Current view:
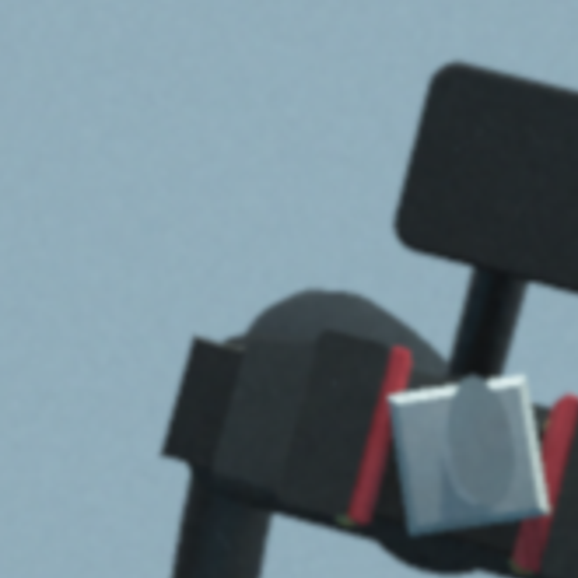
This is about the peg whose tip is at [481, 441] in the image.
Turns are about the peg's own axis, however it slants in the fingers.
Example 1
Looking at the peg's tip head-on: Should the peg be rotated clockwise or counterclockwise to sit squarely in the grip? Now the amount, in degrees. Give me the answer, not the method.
Clockwise, 24°

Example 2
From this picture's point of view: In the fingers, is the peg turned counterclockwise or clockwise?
Counterclockwise

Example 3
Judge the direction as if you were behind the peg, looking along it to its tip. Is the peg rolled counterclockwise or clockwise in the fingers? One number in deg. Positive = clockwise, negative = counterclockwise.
24
